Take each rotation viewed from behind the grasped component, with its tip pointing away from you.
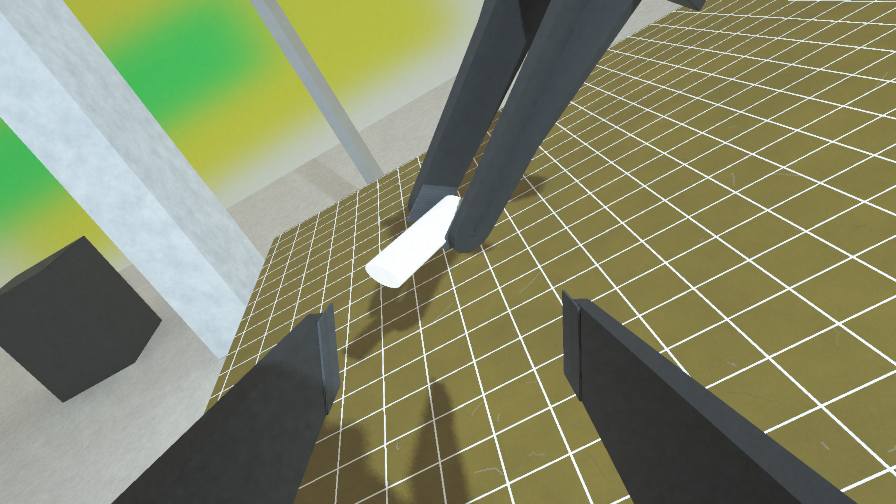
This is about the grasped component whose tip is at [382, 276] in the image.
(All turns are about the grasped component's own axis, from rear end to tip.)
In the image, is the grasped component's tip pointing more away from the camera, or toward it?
toward
